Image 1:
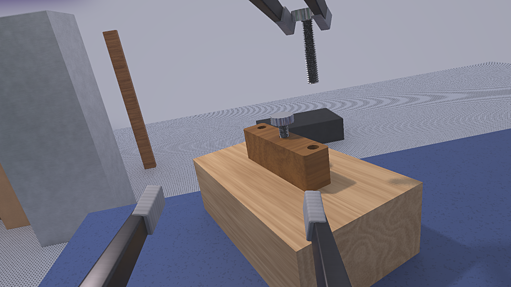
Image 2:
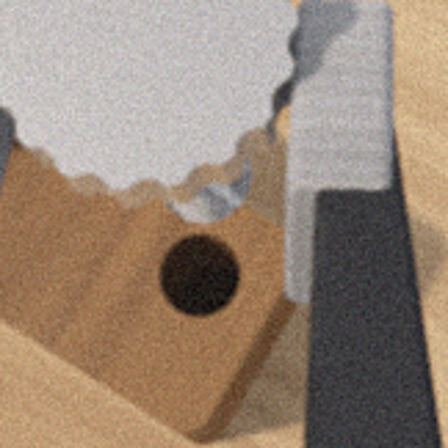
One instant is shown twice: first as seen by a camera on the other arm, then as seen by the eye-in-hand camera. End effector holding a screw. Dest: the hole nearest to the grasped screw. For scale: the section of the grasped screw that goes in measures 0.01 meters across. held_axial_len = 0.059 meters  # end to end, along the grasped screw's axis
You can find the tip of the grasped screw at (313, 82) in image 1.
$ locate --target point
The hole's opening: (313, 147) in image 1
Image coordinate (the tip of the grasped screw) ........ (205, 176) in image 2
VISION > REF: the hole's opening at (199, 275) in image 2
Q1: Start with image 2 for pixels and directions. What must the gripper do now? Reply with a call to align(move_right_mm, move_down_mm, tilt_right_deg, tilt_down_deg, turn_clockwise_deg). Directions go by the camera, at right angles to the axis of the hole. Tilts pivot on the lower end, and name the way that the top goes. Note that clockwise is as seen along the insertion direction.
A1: align(-4.4, 2.7, 1, 1, 0)
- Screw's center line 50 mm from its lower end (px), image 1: (307, 20)
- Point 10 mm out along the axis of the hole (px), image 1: (312, 137)
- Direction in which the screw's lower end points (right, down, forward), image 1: [0.16, 0.93, 0.33]
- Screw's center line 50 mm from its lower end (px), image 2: (153, 58)
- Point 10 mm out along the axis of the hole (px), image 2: (194, 265)
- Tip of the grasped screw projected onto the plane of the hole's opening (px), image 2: (233, 254)
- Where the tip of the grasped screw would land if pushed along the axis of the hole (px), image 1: (318, 146)
